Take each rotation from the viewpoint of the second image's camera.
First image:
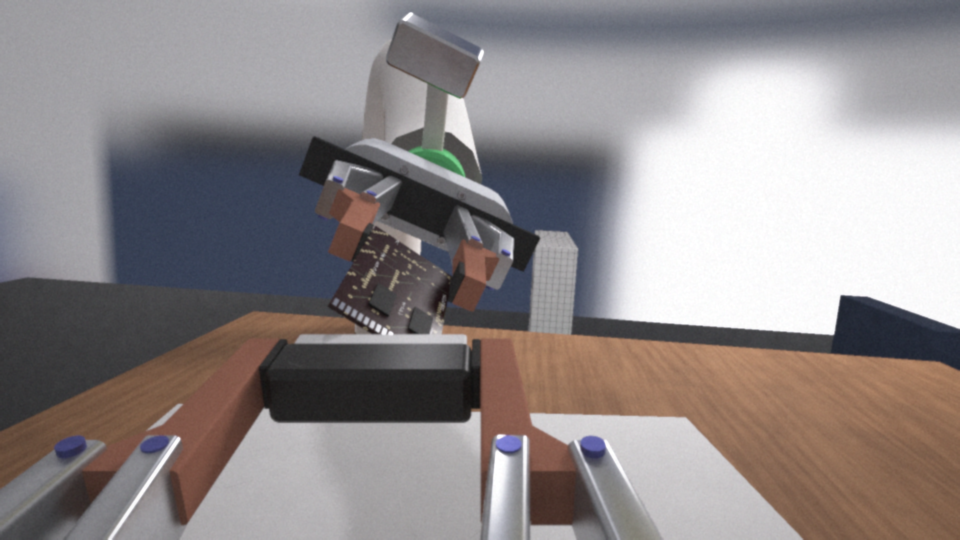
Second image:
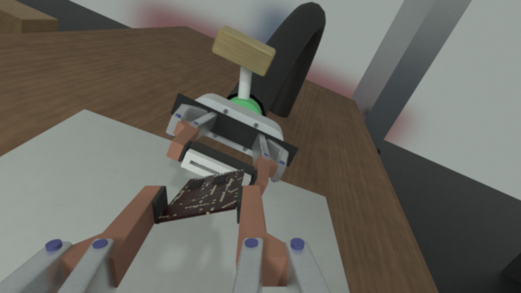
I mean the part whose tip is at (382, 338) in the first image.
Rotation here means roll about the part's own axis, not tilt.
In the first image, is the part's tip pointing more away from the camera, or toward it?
toward
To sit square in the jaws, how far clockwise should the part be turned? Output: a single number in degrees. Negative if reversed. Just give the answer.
+11
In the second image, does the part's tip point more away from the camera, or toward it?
away
